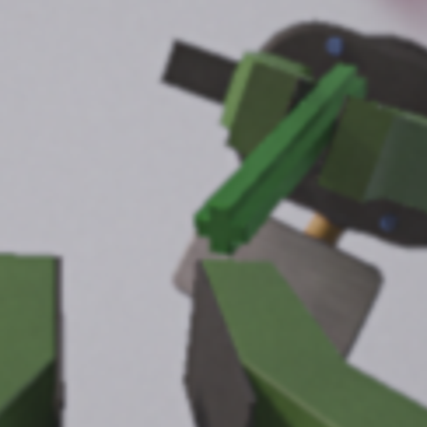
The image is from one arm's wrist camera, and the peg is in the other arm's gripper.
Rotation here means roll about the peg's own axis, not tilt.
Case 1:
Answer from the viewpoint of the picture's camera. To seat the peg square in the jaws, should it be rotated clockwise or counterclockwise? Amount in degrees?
Clockwise, 14°
